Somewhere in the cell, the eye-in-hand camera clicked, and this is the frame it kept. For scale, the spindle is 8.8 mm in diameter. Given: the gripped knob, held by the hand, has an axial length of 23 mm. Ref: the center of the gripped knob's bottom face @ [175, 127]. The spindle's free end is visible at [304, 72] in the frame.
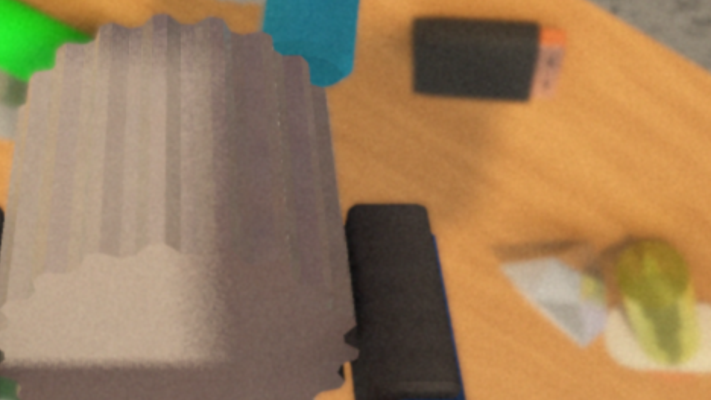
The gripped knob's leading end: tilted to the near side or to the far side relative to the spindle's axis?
far side

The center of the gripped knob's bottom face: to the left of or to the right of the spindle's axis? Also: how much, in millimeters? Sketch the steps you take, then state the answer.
Leading end at [175, 127], spindle at [304, 72]
Gap along the axis ≈ 7.1 mm
Pushed straight on, it lands at [187, 56]
Its miss has a component of 118.6 px left
Scale that way ≈ 10.9 px/mm
Offset = 118.6 / 10.9 = 10.9 mm
Answer: 10.9 mm left

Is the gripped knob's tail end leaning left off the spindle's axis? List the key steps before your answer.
Leading end at [175, 127]
20 mm back along its center line: [174, 321]
If it were straight, that would be at [137, 351]
The difference has a component of 35.2 px right
At about 12.55 px/mm, that's 35.2 / 12.55 = 2.8 mm
Its tail end leans asin(2.8 / 20) = 8° that way, so its leading end points left
Answer: no

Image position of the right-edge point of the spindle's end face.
[342, 77]

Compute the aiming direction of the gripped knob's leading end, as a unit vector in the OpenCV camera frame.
[-0.01, -0.68, 0.73]

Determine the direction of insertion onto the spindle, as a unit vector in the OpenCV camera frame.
[0.15, -0.87, 0.47]

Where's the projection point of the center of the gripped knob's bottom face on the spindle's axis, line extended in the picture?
[296, 143]
